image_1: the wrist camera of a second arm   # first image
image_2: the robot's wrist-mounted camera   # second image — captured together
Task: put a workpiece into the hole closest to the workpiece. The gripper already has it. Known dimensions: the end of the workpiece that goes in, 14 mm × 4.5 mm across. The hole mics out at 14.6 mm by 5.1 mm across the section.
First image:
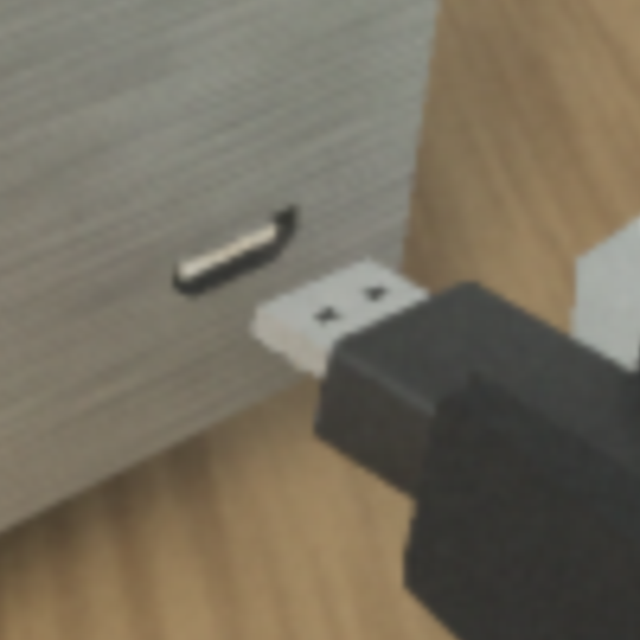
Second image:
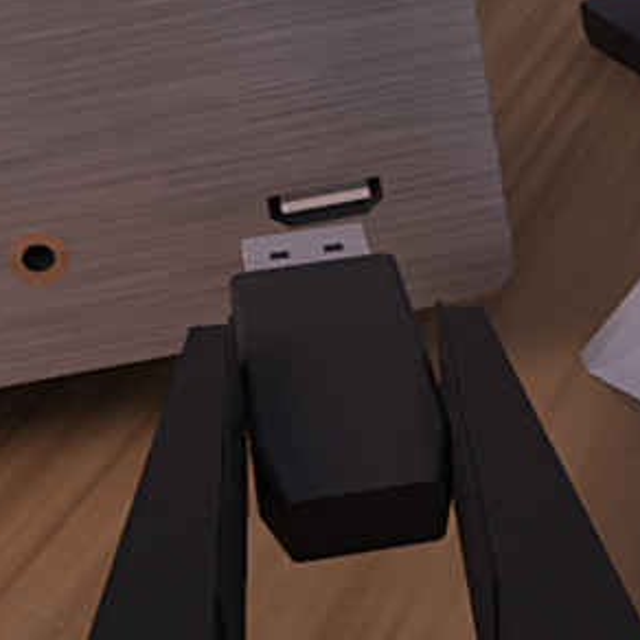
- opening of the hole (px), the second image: [325, 204]

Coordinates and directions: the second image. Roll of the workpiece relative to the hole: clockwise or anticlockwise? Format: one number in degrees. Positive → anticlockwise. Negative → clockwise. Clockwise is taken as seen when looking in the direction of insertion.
-6

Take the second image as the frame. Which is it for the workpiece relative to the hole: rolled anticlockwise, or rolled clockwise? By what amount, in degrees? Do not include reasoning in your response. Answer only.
clockwise, 6°
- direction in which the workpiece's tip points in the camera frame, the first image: [-0.70, -0.48, 0.54]

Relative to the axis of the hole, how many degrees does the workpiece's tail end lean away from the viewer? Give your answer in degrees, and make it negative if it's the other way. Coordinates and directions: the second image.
1

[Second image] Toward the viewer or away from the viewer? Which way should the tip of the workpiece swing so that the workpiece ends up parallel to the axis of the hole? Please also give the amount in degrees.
away, 1°
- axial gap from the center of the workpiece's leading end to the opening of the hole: 11.8 mm
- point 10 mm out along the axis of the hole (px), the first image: [316, 308]

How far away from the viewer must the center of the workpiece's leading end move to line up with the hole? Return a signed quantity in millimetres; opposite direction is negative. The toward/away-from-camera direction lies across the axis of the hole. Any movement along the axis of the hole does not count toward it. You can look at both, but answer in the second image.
2.6

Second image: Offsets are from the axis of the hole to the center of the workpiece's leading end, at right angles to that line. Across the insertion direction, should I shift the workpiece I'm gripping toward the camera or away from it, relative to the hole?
I should shift it away from the camera.
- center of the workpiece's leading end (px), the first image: [307, 304]
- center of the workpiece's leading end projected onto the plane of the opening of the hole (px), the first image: [210, 240]
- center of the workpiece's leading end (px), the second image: [302, 245]
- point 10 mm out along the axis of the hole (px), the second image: [333, 251]
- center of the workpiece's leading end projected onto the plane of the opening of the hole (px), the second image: [296, 189]
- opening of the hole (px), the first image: [236, 255]

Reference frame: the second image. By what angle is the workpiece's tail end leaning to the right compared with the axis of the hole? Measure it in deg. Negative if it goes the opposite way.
4

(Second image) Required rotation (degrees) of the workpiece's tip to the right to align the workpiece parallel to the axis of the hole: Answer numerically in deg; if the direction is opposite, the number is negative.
4

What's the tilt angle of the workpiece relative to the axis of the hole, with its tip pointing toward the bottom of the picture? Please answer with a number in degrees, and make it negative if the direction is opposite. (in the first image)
2

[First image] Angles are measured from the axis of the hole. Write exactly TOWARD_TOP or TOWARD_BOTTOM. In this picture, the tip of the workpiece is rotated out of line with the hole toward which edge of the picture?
TOWARD_BOTTOM
